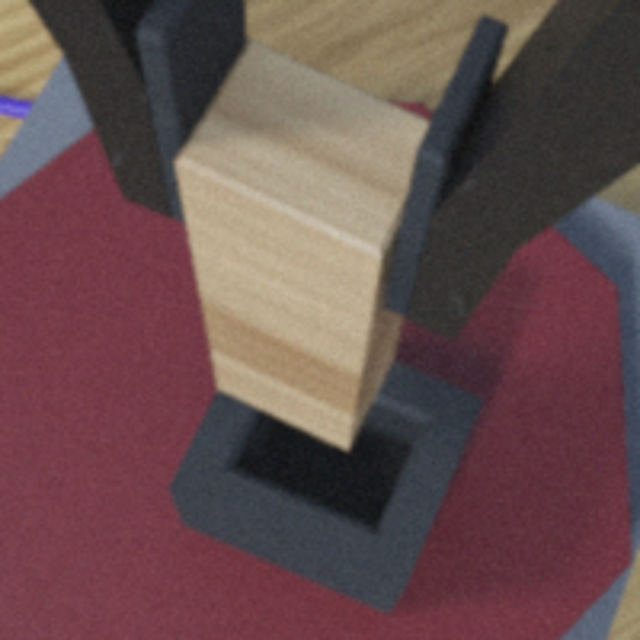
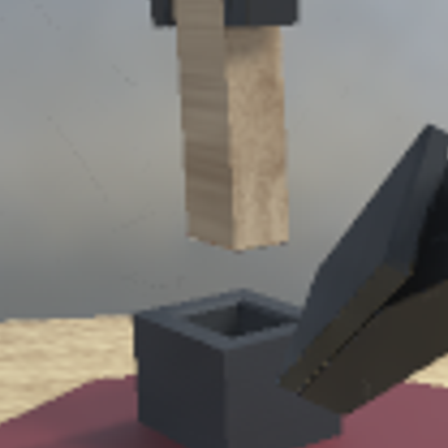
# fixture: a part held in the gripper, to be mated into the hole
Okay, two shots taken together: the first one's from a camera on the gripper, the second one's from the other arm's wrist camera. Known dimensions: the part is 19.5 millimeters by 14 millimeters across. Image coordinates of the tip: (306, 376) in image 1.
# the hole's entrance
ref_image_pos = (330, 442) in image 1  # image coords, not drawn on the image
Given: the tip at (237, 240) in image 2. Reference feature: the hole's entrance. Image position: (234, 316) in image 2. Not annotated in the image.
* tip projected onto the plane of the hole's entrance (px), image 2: (240, 323)
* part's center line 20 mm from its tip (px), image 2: (233, 150)
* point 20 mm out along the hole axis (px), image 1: (335, 403)

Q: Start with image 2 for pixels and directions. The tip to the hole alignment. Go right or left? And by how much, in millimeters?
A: 1.3 mm left
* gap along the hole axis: 19.2 mm
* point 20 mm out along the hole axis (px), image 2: (231, 231)

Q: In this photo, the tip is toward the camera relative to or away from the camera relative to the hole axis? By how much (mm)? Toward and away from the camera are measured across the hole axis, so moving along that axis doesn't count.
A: 5.6 mm toward
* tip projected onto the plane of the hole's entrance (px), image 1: (303, 416)
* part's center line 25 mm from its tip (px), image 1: (308, 307)

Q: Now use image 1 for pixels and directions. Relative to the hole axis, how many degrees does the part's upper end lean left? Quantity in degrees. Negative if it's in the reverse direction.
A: 0.4
